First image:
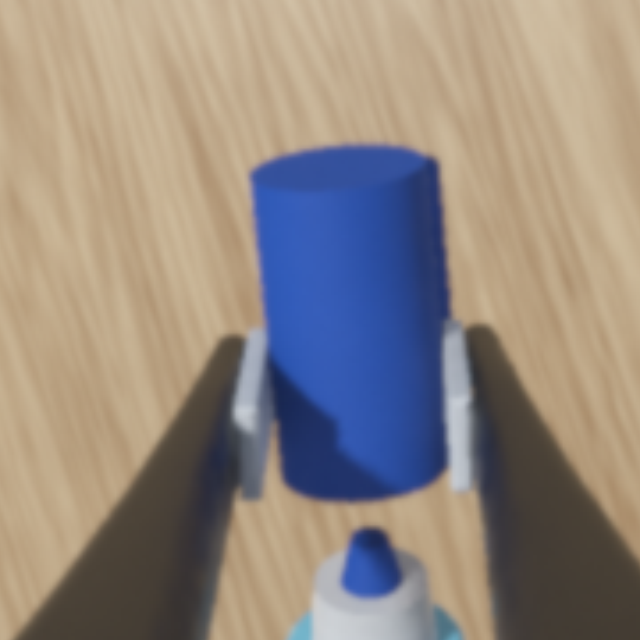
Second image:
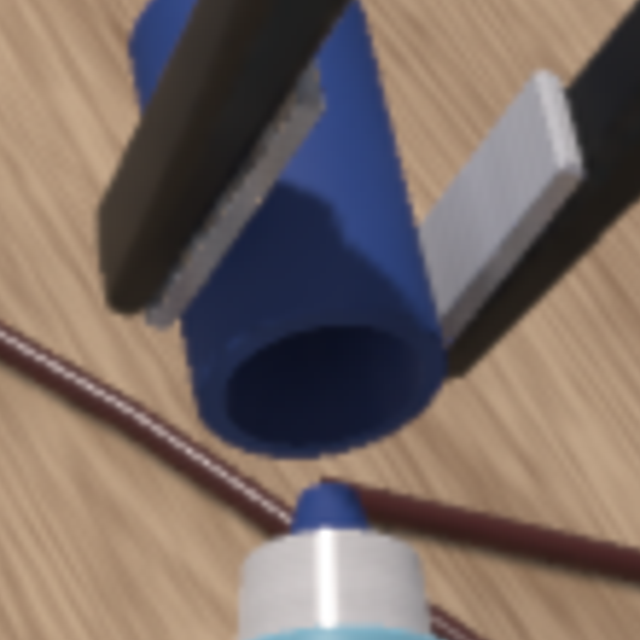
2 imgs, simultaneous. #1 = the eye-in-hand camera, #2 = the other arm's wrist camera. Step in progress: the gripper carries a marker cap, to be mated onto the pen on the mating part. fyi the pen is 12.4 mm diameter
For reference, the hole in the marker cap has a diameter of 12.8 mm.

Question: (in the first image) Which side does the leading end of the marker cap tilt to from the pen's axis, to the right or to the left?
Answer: right

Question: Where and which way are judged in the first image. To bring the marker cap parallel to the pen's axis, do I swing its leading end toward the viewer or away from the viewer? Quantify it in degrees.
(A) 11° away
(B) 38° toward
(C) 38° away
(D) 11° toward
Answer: A
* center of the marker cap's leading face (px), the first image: (366, 469)
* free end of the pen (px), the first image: (369, 537)
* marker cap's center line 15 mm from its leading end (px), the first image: (352, 318)
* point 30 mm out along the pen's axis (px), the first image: (355, 261)
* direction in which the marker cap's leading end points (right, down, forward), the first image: [0.09, 0.97, 0.21]
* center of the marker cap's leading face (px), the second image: (323, 387)
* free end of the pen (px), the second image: (328, 495)
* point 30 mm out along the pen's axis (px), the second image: (311, 84)
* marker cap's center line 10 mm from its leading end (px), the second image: (296, 263)
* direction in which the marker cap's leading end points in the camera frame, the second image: [0.20, 0.81, -0.55]
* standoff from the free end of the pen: 7.6 mm
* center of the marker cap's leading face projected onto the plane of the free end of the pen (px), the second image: (327, 496)
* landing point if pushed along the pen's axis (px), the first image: (369, 536)

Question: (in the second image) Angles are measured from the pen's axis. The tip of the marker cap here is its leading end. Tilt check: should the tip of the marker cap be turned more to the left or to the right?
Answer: left

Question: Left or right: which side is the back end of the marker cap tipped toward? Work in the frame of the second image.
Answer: Left
